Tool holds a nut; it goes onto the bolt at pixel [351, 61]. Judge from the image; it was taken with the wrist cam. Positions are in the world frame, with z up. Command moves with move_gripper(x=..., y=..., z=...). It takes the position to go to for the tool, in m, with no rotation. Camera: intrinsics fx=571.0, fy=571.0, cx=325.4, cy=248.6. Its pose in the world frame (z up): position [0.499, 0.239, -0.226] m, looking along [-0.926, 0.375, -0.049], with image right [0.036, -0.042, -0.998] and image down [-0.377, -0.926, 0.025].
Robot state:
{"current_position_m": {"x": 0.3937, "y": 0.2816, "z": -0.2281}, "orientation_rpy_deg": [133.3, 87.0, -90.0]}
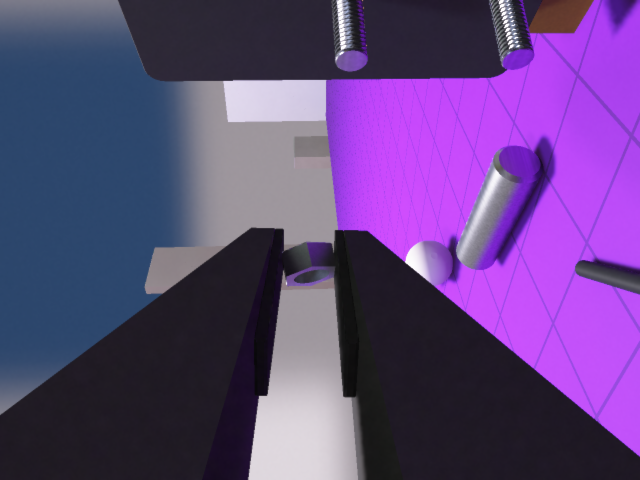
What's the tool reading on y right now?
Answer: 0.2816 m

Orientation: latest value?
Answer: [133.3, 87.0, -90.0]
